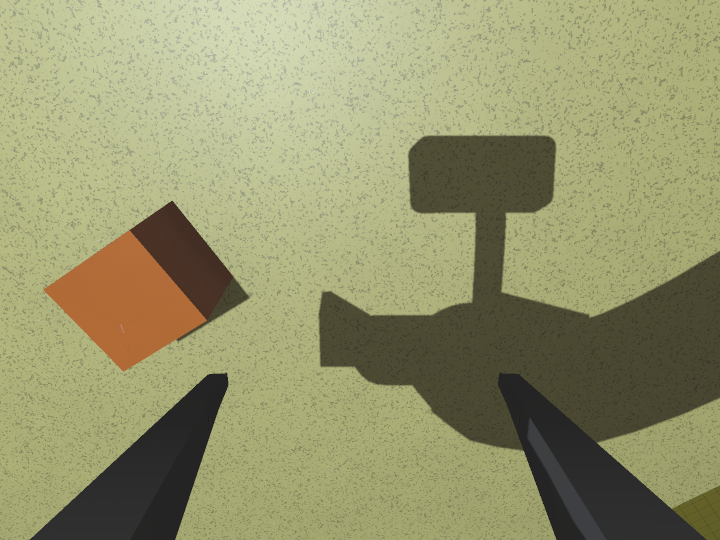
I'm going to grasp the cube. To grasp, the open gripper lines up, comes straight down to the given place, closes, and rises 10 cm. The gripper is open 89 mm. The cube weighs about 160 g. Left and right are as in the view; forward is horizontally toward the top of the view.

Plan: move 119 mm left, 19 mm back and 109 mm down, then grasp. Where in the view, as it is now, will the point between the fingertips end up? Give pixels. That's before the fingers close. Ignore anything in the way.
(144, 291)

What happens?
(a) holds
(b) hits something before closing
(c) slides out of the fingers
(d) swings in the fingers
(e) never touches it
a

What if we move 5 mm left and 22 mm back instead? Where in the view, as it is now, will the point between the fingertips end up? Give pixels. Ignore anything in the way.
(349, 430)

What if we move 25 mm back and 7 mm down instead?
(363, 425)

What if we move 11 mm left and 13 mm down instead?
(332, 357)

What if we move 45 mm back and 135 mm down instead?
(360, 311)

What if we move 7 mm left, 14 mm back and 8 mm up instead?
(341, 428)

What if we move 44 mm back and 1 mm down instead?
(363, 476)

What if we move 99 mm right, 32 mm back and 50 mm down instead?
(581, 373)
